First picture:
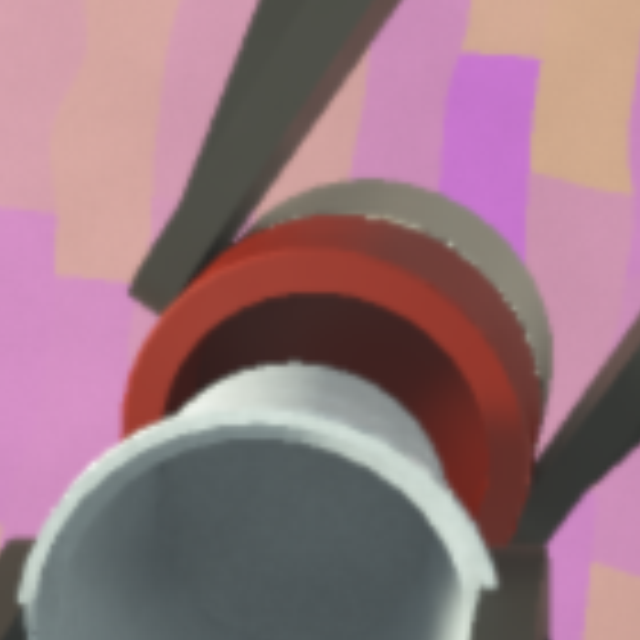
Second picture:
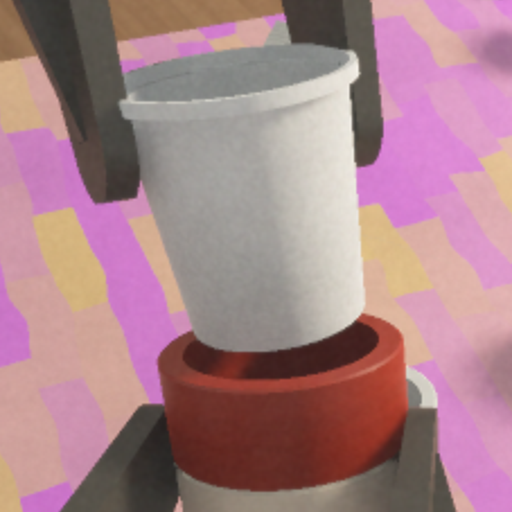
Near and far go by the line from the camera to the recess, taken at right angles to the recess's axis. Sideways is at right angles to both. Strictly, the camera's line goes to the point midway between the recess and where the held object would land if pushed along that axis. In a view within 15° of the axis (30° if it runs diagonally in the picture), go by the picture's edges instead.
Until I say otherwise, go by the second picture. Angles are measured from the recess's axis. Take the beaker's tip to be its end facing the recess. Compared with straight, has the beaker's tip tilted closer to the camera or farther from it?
Farther from the camera.
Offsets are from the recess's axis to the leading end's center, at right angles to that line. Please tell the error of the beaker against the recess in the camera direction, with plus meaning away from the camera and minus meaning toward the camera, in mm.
+4.7 mm
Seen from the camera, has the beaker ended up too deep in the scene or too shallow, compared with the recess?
Too deep
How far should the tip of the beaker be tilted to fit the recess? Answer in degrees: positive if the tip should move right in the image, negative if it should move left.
-4°
